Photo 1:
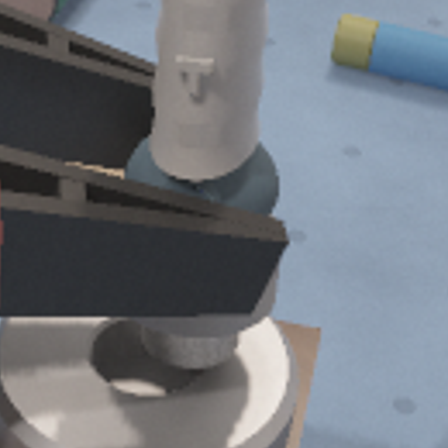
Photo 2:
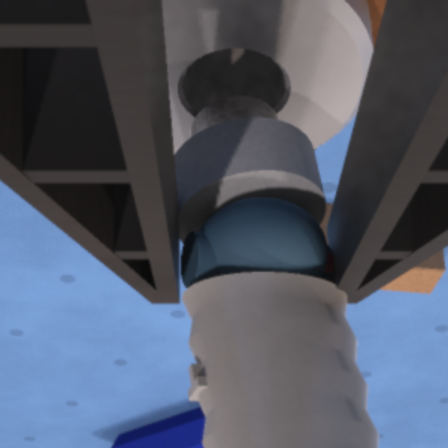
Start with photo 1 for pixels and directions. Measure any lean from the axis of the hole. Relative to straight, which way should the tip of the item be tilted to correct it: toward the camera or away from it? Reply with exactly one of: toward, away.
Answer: away
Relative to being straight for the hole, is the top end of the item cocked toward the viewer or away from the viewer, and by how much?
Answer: Away from the viewer, 7.6°
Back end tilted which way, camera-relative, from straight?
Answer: Away from the camera.
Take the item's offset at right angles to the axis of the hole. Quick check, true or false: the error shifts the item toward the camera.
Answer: False
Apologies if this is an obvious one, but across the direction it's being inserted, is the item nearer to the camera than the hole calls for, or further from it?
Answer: further
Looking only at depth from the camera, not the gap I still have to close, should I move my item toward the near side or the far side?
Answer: Toward the near side.
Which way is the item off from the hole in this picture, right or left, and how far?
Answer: Right, 6 mm
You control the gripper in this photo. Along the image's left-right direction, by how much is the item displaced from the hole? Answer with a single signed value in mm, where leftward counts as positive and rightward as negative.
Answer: -6 mm
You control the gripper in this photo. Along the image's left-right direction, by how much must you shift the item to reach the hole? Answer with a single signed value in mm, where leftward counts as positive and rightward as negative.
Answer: +6 mm
